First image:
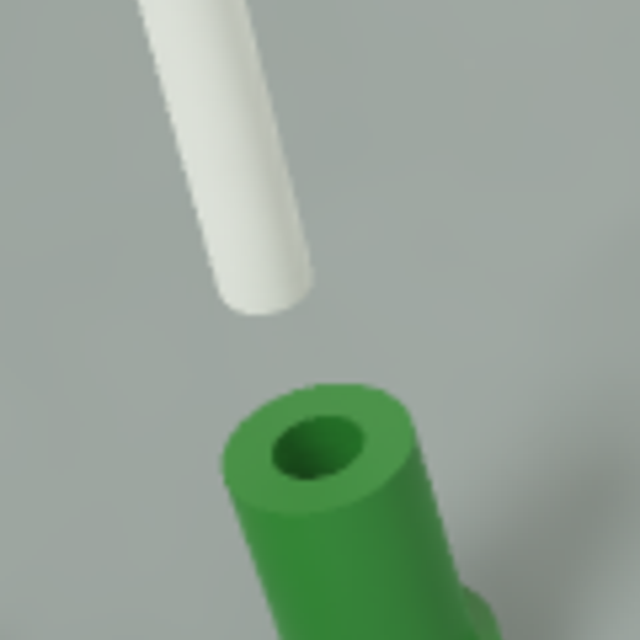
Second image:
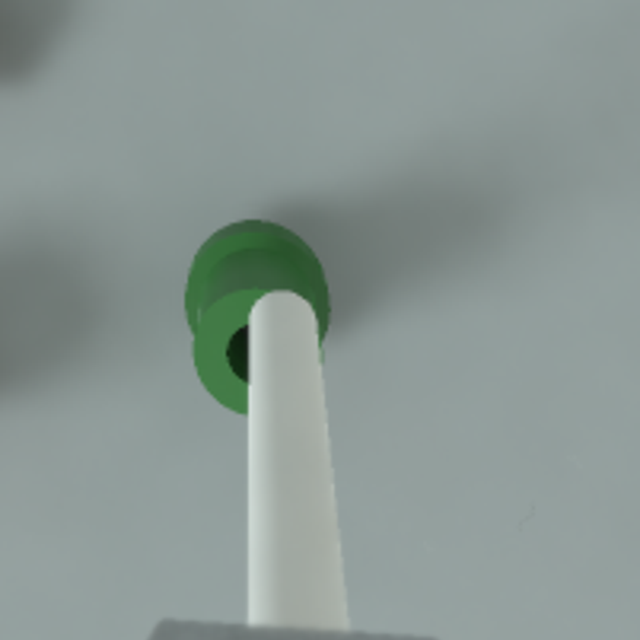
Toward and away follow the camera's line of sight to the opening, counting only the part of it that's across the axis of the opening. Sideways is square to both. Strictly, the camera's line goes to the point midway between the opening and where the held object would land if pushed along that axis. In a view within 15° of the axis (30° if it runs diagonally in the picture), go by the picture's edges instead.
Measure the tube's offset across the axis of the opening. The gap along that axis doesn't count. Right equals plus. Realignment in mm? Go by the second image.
-3 mm
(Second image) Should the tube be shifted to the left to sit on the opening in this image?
Yes
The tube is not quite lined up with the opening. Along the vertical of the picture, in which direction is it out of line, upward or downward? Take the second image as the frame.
Upward
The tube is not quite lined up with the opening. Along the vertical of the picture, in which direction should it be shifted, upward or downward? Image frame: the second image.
Downward
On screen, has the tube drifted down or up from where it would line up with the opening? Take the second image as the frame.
Up
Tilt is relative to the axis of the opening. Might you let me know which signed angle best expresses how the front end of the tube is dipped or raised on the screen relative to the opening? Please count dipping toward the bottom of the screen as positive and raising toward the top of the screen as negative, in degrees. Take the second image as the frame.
-6.0°
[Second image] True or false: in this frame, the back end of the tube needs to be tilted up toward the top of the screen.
True
